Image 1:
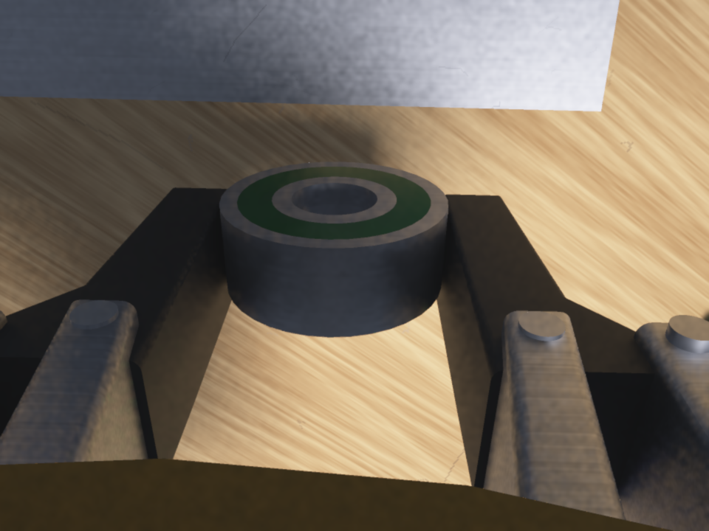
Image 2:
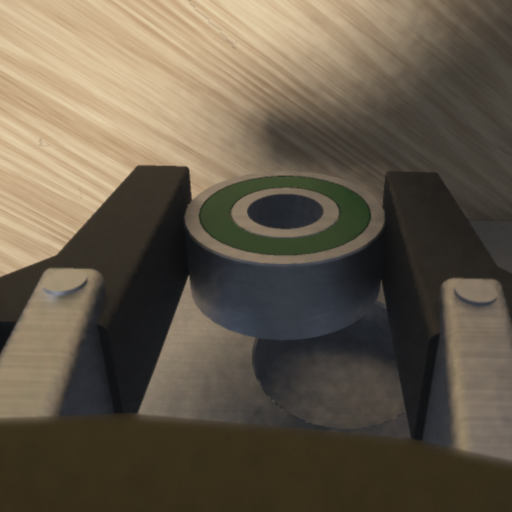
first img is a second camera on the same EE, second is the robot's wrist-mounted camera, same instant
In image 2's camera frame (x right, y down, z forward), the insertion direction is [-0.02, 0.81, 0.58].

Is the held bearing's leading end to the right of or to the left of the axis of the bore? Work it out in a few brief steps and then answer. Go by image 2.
Leading end at (285, 278), bore at (341, 352)
Gap along the axis ≈ 18.3 mm
Pushed straight in, it lands at (286, 347)
Its miss has a component of 55.3 px left
Scale that way ≈ 4.96 px/mm
Offset = 55.3 / 4.96 = 11.1 mm
So: left
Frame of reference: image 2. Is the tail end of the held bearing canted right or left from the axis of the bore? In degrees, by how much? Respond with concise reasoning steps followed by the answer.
Leading end at (285, 278)
10 mm back along its center line: (285, 230)
If it were straight, that would be at (285, 234)
The difference has a component of 0.6 px left
At about 5.73 px/mm, that's 0.6 / 5.73 = 0.1 mm
Its tail end leans asin(0.1 / 10) = 1° that way, so its leading end points right
So: 1° left
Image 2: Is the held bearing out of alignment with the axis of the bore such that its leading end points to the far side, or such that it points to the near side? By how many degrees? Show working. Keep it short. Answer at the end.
Leading end at (285, 278)
10 mm back along its center line: (285, 230)
If it were straight, that would be at (285, 234)
The difference has a component of 3.3 px to the far side
At about 3.33 px/mm, that's 3.3 / 3.33 = 1.0 mm
Its tail end leans asin(1.0 / 10) = 6° that way, so its leading end points to the near side
So: 6° to the near side
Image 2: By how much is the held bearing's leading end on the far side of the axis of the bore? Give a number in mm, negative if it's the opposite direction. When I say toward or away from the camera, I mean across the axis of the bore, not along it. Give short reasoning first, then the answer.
Image 2: leading end at (285, 278), bore at (341, 352)
Image 1: leading end at (334, 198), bore at (255, 72)
Let g be the gap along the axis, d the offset away from image 2's camera, and s the offset to the right in image 2
s ≈ -11.2 mm
In image 2 it looks 12.4 mm out along the axis: 0.68 g + 0.73 d + 0.05 s = 12.4
In image 1 it looks 18.3 mm out along the axis: 1.0 g - 0.09 d - 0.01 s = 18.3
Solving: g = 18.3 mm, d = 0.7 mm
So: 0.7
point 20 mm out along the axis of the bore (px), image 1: (261, 208)
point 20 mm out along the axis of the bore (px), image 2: (347, 276)
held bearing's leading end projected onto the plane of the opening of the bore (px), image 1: (335, 73)
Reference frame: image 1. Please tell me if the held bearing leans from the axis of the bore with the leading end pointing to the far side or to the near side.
near side
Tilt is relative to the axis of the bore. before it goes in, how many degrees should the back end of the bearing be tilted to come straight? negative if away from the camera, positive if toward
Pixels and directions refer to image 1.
+6°
